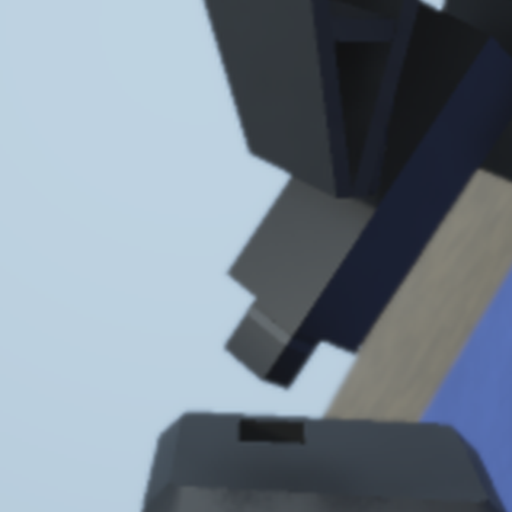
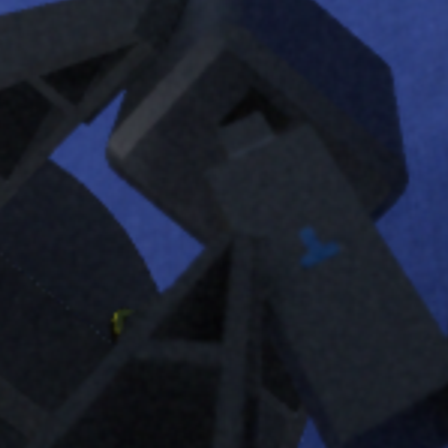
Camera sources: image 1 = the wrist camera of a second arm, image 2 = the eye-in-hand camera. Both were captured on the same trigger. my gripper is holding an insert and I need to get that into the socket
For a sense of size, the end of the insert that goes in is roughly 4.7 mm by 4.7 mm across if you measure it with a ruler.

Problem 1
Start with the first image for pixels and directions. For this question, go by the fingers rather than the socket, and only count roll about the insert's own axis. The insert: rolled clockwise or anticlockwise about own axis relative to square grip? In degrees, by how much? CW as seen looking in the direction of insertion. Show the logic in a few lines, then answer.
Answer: Across its leading end, its midline runs from (236, 353) to (275, 386)
Square in the fingers, that would run from (238, 354) to (272, 385)
So it's rolled about 10° anticlockwise
Final answer: 10° anticlockwise
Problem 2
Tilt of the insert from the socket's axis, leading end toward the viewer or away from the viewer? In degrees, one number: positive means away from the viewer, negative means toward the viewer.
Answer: -5
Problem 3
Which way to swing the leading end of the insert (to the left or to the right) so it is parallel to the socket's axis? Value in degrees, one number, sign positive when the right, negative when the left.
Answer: 32
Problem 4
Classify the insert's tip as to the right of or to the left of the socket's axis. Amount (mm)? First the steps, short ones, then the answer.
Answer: Leading end at (255, 369), socket at (271, 431)
Gap along the axis ≈ 5.1 mm
Pushed straight in, it lands at (253, 430)
Its miss has a component of 18.4 px to the left
Scale that way ≈ 12.14 px/mm
Offset = 18.4 / 12.14 = 1.5 mm
Final answer: 1.5 mm left
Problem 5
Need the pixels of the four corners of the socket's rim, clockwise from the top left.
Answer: (239, 419), (303, 422), (305, 444), (238, 440)
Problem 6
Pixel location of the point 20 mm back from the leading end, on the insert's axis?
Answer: (389, 167)
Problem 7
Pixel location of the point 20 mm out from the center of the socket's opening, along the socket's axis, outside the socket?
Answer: (280, 189)
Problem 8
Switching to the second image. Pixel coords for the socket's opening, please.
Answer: (254, 122)
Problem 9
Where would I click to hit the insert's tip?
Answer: (240, 137)
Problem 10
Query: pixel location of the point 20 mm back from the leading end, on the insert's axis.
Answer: (333, 301)
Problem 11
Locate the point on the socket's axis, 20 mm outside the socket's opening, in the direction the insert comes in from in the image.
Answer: (244, 233)
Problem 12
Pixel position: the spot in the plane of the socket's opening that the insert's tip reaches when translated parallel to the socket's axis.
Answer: (243, 112)
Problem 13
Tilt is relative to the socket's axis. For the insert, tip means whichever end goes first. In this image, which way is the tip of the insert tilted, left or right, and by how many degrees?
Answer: Left, 28 degrees
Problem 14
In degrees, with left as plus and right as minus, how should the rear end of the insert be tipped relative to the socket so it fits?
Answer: +28°
